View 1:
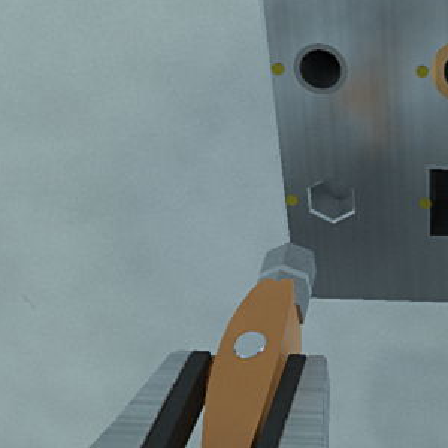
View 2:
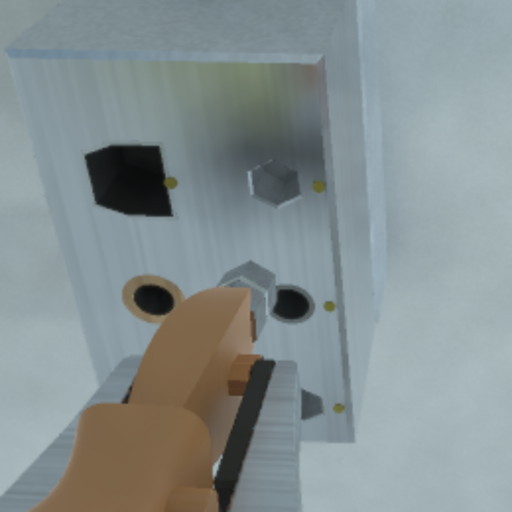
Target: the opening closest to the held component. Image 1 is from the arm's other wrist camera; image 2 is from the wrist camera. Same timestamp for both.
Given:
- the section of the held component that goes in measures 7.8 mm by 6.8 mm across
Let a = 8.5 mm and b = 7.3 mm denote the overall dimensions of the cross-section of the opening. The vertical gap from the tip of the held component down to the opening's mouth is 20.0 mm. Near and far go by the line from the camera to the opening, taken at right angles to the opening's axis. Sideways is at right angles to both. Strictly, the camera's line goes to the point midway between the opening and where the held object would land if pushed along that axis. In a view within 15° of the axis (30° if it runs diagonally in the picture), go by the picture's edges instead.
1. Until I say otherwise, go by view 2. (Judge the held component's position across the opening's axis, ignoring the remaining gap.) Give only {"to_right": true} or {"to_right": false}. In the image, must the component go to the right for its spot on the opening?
{"to_right": false}
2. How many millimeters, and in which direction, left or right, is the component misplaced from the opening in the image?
2 mm, right
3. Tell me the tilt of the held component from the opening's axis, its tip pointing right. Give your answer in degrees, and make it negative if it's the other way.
6
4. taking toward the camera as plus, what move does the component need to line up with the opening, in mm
+2 mm
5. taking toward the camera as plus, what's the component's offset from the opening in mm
-2 mm
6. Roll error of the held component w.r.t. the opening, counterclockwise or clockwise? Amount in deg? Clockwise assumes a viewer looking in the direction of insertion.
0 deg
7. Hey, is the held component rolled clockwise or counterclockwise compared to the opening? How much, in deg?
0 deg
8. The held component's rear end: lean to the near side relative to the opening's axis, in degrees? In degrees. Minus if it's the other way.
11
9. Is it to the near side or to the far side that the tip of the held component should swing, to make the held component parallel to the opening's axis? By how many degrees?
near side, 11 deg
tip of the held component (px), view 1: [292, 259]
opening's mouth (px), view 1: [331, 200]
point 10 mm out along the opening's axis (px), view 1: [318, 233]
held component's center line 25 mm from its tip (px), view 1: [247, 420]
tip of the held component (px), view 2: [252, 285]
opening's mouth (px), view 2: [275, 184]
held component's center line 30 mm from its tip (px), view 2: [162, 441]
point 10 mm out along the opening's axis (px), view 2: [258, 225]
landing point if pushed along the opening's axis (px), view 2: [285, 196]
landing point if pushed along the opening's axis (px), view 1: [322, 189]
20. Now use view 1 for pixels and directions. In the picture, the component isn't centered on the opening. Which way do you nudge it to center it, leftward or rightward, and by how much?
Rightward, 2 mm
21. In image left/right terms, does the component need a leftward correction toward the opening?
No
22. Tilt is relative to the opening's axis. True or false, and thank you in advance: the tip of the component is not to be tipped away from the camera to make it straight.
False
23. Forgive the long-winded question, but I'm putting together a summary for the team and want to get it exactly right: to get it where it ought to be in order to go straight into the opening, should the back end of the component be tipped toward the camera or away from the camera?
Toward
